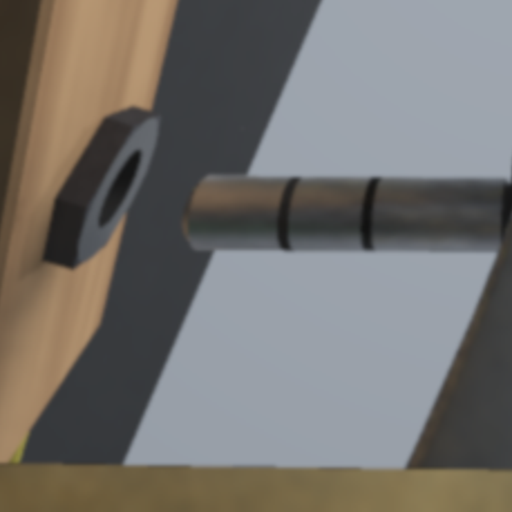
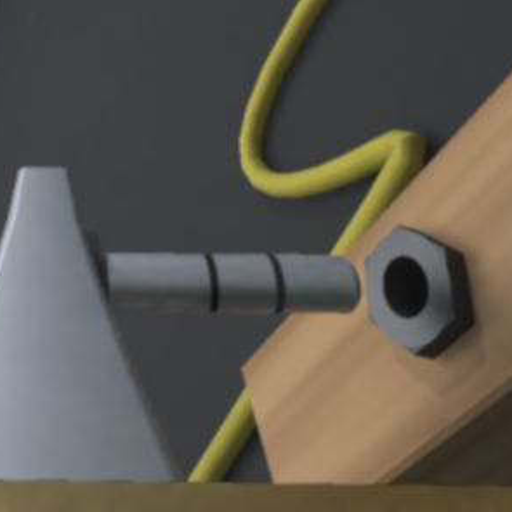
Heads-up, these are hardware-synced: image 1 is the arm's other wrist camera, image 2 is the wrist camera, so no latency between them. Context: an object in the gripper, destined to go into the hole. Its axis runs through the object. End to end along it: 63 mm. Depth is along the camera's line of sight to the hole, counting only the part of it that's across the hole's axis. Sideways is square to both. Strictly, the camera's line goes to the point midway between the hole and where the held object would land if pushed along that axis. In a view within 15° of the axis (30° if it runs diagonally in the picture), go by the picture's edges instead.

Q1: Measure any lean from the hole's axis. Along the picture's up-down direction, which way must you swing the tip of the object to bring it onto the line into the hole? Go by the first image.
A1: Upward
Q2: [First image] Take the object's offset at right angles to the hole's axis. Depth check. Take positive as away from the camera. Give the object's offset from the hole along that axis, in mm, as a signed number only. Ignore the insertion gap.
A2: -1.2
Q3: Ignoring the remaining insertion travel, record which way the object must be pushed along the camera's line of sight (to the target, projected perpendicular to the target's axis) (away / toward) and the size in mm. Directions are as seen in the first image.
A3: Away, 1.2 mm
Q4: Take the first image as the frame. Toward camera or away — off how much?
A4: 1.2 mm toward the camera.
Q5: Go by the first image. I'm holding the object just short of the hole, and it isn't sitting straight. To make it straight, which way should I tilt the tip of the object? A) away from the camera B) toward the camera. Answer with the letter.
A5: B
